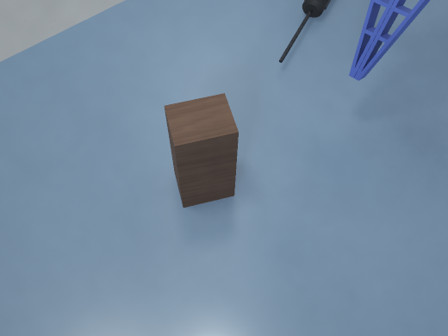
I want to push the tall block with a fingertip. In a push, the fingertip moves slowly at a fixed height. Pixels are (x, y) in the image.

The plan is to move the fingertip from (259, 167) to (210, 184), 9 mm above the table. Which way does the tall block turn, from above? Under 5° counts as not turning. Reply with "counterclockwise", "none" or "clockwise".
clockwise
